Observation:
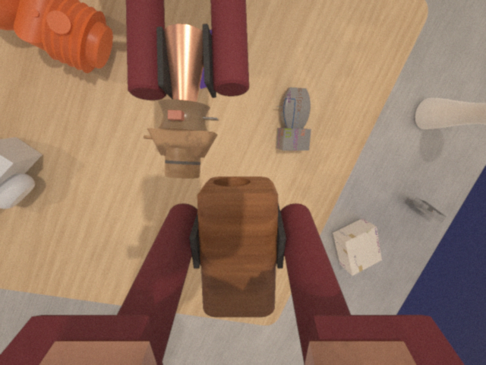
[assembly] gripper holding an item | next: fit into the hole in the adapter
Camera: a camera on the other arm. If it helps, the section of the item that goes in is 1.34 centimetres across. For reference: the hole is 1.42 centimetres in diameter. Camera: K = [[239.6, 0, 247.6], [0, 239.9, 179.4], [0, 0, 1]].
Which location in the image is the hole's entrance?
(231,181)
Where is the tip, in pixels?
(182,177)
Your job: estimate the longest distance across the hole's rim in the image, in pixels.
38 px
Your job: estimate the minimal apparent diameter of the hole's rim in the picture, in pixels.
9 px
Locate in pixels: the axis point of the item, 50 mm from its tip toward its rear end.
(186,42)
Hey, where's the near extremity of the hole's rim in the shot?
(234,186)
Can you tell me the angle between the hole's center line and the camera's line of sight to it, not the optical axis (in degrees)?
76°
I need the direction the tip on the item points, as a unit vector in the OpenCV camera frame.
[-0.06, 0.99, 0.08]
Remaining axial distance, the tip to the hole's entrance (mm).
1.1 mm
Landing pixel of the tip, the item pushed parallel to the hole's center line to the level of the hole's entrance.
(182,179)
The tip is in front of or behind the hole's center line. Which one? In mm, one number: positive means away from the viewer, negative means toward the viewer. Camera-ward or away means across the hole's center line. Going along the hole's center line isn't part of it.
6.3
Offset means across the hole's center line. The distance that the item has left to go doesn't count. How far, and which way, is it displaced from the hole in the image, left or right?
18.5 mm left
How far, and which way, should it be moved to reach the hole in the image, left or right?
18.5 mm right
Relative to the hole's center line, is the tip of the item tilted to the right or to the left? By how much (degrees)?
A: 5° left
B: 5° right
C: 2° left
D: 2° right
A
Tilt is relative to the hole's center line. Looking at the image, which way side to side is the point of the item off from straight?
Left
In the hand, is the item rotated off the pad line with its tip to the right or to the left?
Left
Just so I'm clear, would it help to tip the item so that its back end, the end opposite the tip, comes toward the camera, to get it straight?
Yes
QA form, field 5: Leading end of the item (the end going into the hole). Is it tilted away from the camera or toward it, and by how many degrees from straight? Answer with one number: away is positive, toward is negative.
-8°
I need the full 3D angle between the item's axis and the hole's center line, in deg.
9°
